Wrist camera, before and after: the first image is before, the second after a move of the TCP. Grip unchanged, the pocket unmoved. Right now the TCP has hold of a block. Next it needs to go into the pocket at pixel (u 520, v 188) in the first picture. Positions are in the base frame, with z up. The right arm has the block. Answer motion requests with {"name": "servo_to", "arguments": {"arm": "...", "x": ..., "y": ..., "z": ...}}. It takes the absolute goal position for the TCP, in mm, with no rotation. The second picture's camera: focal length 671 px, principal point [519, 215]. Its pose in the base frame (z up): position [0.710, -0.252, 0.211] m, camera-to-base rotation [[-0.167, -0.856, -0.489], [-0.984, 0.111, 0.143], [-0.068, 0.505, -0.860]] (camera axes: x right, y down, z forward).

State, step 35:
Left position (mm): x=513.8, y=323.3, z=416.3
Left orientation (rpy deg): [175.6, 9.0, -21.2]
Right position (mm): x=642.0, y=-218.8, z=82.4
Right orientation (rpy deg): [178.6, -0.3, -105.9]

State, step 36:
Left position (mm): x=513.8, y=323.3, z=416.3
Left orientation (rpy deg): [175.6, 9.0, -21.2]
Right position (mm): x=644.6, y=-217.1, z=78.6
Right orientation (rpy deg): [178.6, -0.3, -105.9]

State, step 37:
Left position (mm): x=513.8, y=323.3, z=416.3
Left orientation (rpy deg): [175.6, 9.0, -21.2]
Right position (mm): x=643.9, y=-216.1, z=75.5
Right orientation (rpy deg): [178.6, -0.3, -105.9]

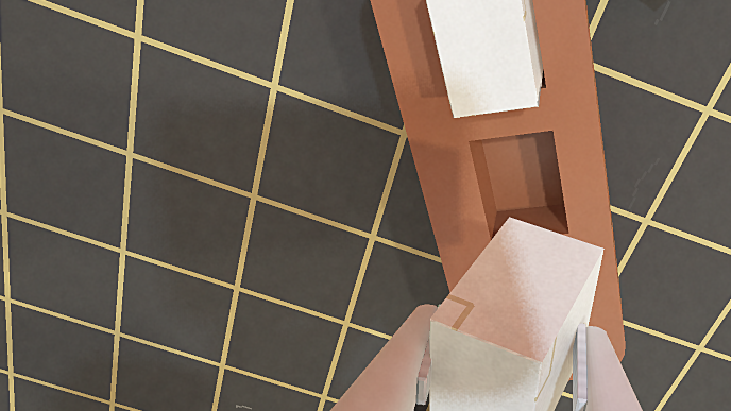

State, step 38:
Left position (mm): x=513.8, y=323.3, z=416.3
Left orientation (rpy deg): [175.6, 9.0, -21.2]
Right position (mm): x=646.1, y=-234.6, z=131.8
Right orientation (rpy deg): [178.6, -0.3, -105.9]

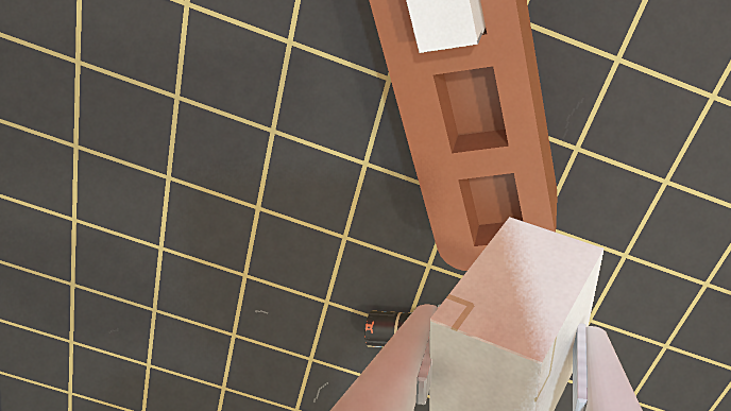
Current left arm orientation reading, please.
[175.6, 9.0, -21.2]
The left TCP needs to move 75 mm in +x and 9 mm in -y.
{"name": "servo_to", "arguments": {"arm": "left", "x": 588.8, "y": 314.3, "z": 416.3}}
